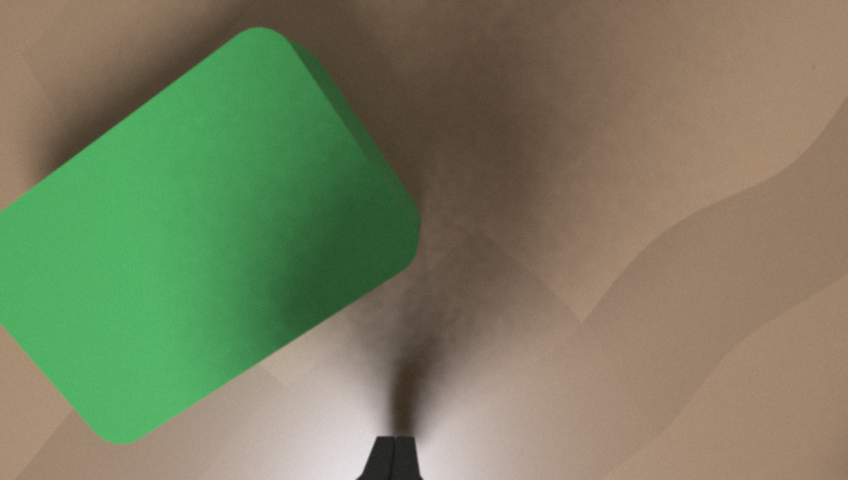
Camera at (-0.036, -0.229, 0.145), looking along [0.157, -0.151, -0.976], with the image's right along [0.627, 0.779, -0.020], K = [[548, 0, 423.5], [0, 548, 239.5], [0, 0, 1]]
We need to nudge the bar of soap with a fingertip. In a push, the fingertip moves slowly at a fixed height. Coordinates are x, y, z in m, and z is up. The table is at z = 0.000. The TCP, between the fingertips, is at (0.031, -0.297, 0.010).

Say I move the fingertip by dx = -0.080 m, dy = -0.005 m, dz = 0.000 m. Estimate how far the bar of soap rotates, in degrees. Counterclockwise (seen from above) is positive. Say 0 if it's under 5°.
-30

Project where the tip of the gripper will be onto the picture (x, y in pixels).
(182, 260)
